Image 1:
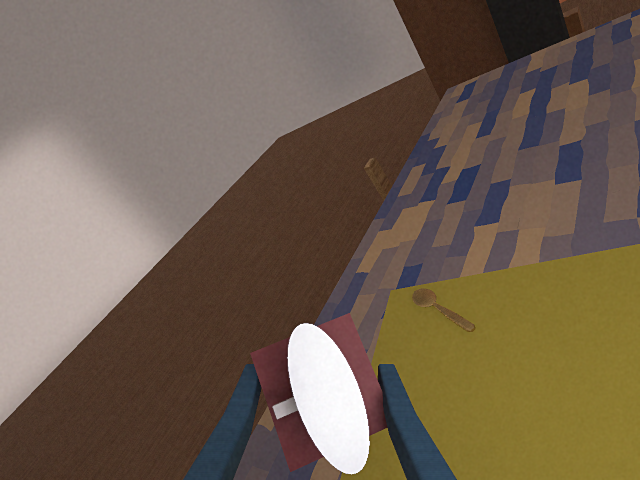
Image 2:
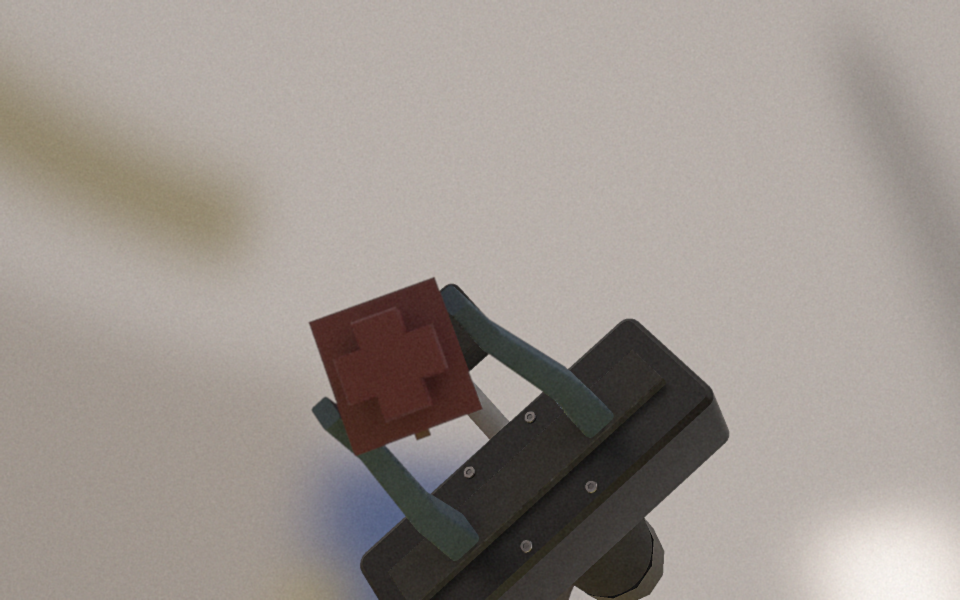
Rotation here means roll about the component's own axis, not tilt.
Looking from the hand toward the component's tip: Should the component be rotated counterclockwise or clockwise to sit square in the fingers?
Clockwise
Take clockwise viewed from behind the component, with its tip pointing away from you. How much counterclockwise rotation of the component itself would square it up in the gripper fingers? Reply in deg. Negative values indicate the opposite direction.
-22
